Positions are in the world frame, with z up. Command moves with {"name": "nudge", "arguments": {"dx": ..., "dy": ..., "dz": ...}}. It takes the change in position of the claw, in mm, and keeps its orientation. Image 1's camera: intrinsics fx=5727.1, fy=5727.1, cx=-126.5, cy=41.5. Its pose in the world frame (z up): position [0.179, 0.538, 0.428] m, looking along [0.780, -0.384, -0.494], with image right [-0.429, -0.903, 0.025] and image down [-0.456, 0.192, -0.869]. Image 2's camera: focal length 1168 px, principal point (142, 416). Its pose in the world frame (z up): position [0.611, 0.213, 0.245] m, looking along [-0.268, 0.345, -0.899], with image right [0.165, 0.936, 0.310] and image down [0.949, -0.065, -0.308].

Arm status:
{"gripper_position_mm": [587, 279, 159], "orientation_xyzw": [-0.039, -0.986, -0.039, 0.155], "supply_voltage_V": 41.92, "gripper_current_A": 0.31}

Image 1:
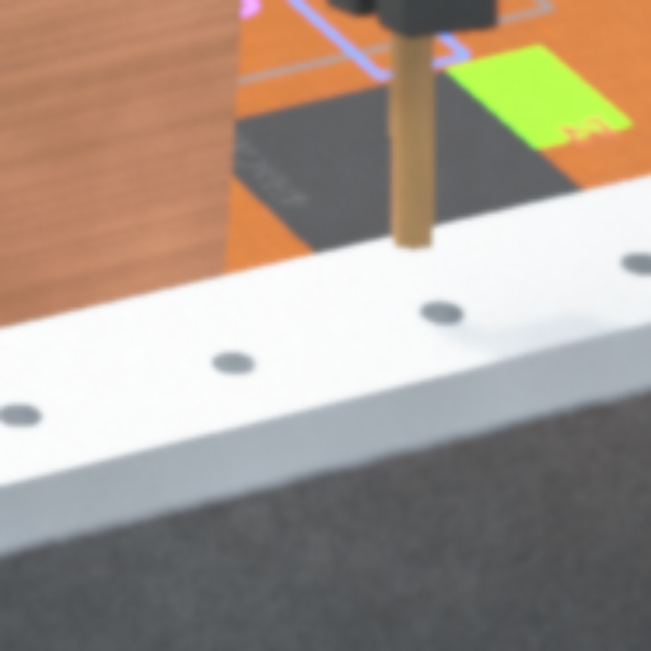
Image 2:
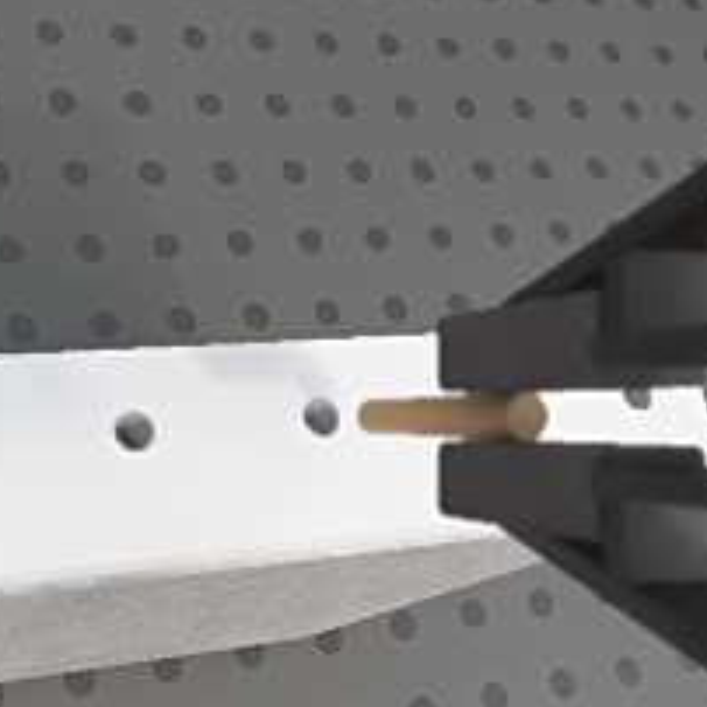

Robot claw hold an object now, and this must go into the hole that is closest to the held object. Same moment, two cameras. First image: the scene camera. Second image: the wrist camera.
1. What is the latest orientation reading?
[-0.039, -0.986, -0.039, 0.155]

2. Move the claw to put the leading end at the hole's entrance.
{"name": "nudge", "arguments": {"dx": -2, "dy": -2, "dz": -7}}
